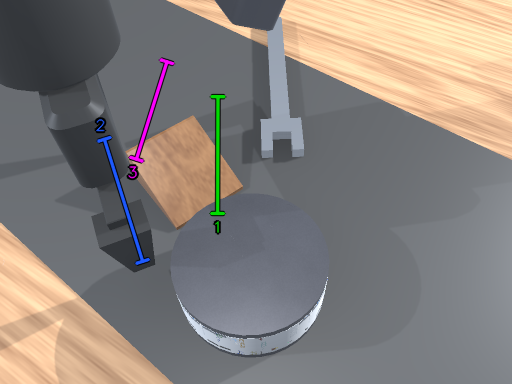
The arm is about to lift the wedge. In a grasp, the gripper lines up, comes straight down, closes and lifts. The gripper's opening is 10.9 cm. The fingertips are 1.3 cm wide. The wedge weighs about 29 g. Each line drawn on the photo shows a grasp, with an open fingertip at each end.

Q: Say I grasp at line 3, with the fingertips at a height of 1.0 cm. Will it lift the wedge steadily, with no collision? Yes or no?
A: No

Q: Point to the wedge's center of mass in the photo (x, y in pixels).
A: (180, 167)
